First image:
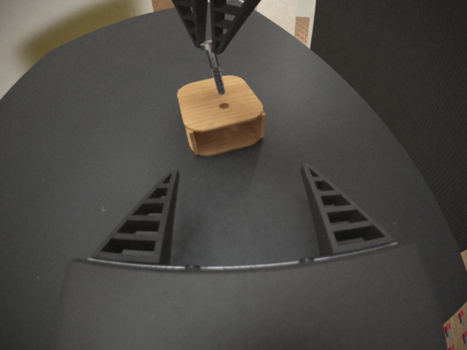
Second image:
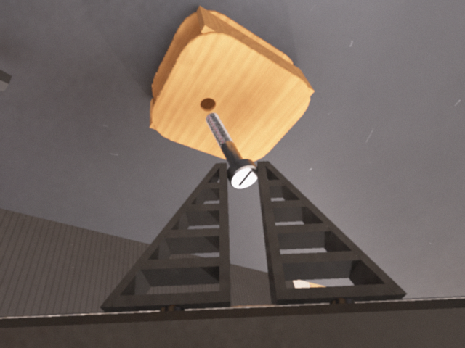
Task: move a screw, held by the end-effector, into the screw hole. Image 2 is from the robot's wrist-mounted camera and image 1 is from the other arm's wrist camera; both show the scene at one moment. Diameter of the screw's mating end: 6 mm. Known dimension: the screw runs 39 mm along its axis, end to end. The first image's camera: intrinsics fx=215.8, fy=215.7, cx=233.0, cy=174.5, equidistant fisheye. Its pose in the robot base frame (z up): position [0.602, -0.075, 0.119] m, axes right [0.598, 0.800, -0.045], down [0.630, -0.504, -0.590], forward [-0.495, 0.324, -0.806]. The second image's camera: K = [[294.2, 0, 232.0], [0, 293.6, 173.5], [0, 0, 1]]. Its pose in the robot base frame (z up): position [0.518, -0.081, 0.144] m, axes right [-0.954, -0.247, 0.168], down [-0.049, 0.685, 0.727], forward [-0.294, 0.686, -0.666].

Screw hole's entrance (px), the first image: (224, 105)
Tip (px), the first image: (221, 93)
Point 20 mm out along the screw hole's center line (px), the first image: (221, 82)
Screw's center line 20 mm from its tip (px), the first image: (215, 67)
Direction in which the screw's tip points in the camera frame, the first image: [0.20, 0.67, 0.71]
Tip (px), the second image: (211, 117)
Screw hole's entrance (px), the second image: (208, 104)
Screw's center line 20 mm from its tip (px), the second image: (227, 146)
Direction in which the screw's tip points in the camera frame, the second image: [-0.36, -0.69, 0.63]
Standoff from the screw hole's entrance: 11 mm
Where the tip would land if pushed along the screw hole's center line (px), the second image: (208, 103)
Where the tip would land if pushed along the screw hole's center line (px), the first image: (223, 106)

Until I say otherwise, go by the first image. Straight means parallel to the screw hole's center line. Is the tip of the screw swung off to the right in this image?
Yes.

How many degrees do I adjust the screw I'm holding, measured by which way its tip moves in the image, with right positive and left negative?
-8°

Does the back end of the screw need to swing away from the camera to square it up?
No

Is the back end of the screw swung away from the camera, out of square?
Yes

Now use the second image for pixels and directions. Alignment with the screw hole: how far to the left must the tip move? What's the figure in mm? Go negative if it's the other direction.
0
